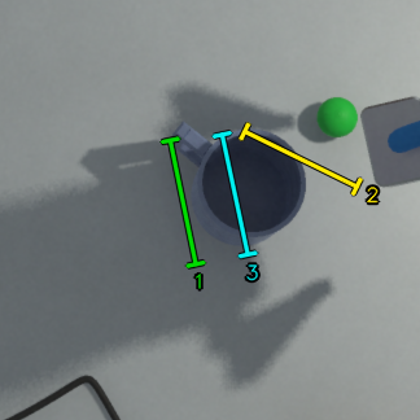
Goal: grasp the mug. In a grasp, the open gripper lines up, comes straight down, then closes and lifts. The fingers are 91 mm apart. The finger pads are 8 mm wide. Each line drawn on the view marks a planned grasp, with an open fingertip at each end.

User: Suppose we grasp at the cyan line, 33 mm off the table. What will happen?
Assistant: It's held firmly, and lifts cleanly.
